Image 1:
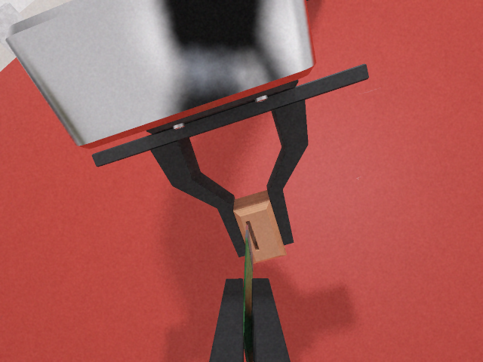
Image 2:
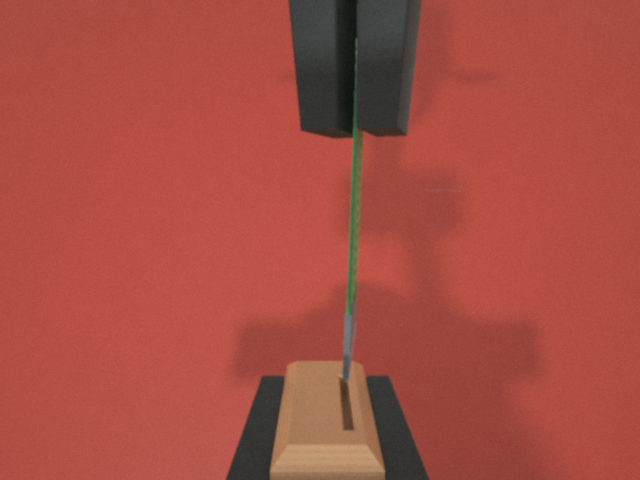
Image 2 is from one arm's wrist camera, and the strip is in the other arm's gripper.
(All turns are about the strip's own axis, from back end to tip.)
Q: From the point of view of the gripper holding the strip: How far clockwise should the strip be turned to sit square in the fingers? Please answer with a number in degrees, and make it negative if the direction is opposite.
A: 8
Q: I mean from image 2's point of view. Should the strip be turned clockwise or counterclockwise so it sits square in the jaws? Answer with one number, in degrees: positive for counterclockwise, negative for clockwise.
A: -8
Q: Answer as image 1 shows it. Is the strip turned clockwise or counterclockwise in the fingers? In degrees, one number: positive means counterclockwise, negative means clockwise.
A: 8
